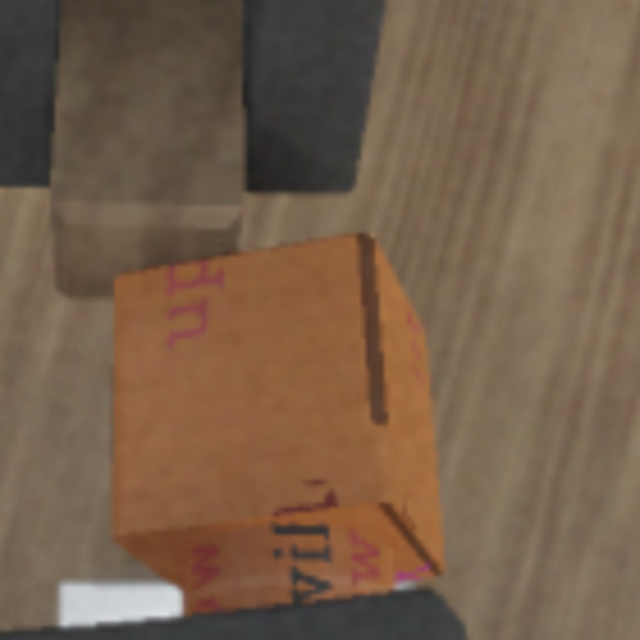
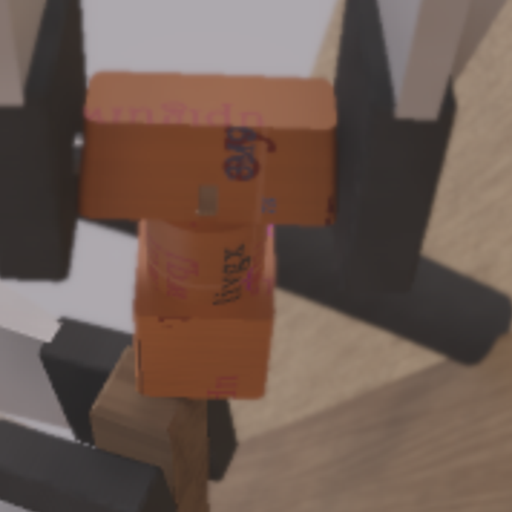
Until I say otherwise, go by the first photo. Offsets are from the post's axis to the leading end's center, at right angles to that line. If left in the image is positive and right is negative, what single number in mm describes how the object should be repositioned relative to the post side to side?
+8.6 mm
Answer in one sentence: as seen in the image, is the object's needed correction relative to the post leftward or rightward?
Its needed correction is leftward.
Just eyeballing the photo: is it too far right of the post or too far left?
It's too far right.
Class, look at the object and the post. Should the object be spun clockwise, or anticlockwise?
clockwise
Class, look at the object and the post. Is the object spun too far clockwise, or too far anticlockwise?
anticlockwise
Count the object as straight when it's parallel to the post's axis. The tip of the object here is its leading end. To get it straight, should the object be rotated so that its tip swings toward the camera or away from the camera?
Away from the camera
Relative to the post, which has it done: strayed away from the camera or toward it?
away
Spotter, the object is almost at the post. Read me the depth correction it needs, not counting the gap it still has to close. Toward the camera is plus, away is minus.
+4.8 mm
